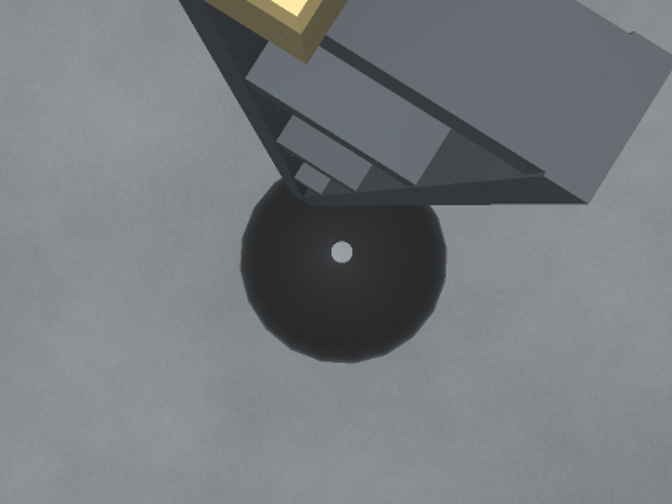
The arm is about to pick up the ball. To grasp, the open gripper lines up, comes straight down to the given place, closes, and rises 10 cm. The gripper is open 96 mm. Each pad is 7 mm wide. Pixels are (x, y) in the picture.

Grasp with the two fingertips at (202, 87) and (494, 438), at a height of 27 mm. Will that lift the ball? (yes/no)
yes
